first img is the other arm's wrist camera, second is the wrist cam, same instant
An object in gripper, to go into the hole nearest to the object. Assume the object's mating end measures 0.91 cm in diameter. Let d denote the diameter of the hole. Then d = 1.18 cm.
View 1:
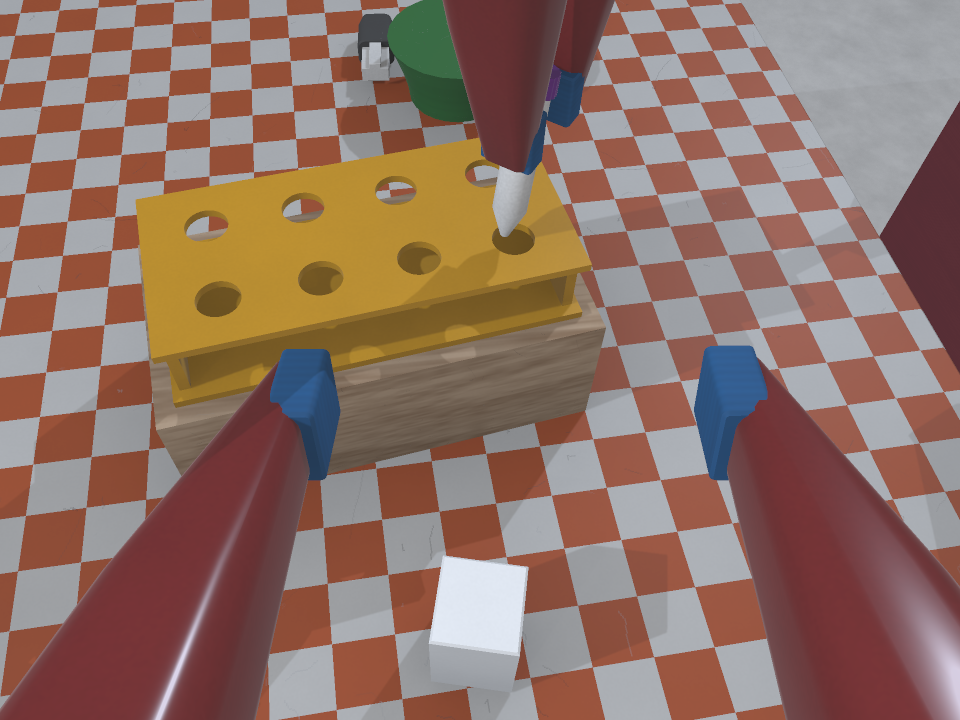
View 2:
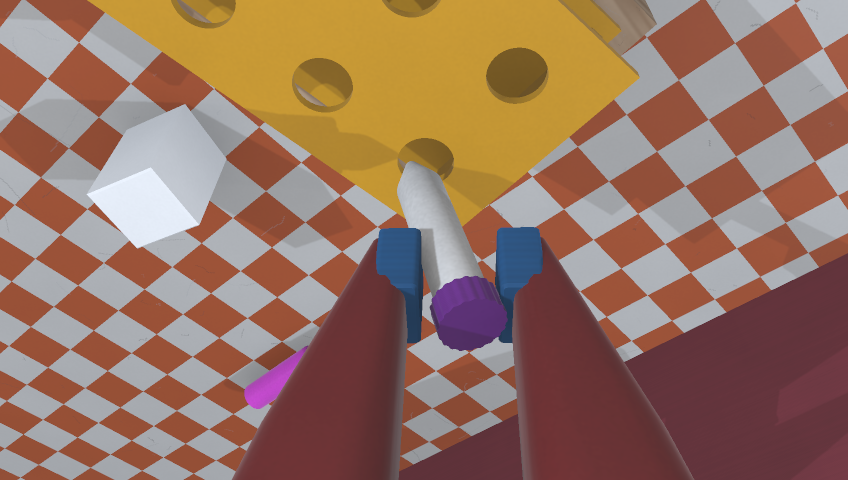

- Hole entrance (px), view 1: [513, 238]
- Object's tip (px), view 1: [504, 234]
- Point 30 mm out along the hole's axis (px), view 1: [521, 153]
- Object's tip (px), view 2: [411, 165]
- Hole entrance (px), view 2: [425, 162]
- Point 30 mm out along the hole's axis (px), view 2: [420, 258]
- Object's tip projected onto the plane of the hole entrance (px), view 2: [411, 156]
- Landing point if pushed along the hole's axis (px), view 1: [503, 243]

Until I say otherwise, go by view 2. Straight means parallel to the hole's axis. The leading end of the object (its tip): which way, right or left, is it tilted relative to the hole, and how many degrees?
Left, 15°

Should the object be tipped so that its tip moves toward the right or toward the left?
Its tip should move toward the right.

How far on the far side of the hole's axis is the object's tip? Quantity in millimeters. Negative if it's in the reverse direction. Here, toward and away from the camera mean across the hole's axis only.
-1.2

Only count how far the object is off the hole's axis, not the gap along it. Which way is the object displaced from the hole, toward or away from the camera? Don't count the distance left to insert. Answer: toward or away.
toward

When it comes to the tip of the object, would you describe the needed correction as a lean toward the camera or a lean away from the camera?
Toward

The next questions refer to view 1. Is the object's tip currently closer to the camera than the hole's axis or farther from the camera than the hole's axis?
Closer

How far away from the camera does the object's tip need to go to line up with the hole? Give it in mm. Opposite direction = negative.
+1.9

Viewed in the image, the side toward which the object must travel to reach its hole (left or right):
Right

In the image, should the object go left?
No
